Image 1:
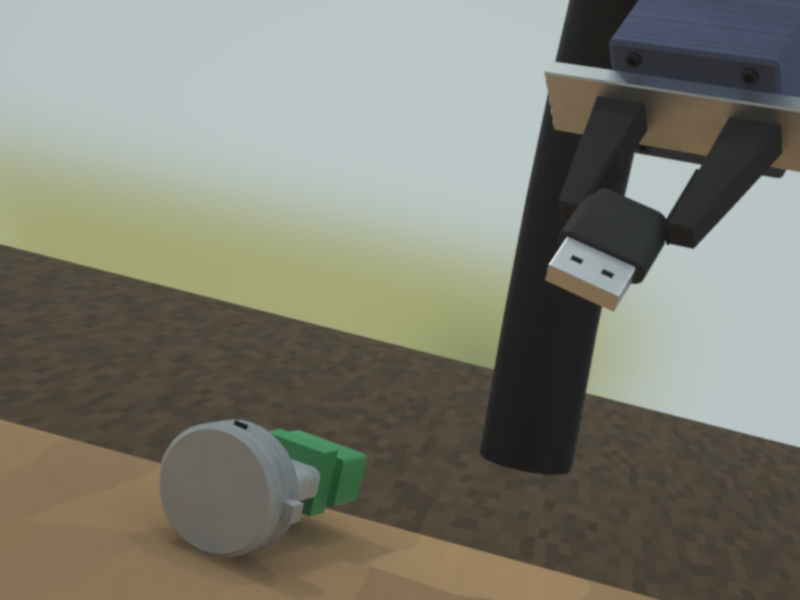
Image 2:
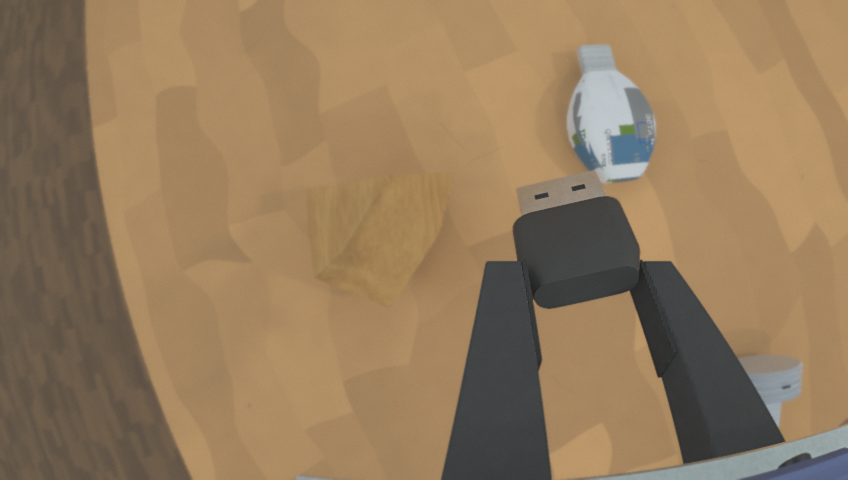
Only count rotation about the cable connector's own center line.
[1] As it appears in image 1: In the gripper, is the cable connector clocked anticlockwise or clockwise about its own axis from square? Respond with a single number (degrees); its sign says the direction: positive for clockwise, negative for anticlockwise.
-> 17
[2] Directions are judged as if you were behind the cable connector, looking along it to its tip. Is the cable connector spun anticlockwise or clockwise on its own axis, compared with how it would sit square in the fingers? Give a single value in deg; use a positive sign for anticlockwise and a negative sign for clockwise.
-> 17
